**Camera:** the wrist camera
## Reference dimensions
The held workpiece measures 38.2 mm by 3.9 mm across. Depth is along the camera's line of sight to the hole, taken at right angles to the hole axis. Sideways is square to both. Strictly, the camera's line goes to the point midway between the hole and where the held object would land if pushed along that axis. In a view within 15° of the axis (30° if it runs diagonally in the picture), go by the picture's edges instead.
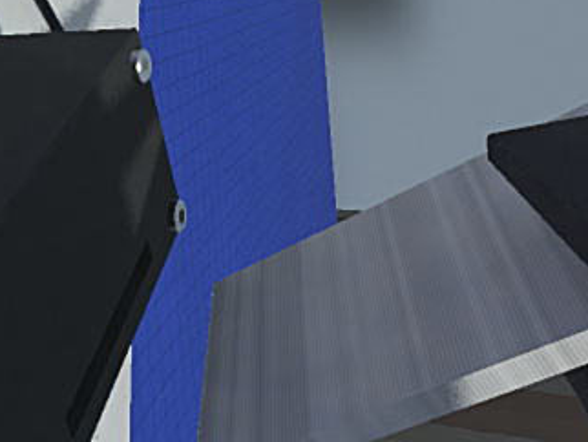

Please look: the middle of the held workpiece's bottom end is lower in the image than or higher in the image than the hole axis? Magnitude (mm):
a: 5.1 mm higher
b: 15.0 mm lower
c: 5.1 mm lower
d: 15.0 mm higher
c
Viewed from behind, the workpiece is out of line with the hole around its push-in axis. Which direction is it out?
Clockwise
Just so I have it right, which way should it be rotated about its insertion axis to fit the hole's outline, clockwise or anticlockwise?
Anticlockwise
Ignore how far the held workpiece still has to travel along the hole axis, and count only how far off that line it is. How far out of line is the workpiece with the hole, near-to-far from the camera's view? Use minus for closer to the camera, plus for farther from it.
-2.7 mm
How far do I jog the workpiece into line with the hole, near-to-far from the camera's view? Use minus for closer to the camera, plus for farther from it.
+2.7 mm
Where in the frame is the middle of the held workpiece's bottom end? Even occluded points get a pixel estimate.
x=211, y=375
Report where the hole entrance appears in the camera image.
x=114, y=327
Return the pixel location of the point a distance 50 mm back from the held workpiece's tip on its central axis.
x=524, y=240
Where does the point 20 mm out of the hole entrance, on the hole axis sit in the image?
x=229, y=342
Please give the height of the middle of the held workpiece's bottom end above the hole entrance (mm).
18.2 mm
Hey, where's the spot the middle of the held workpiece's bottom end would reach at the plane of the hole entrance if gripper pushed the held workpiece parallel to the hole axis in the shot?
x=104, y=359
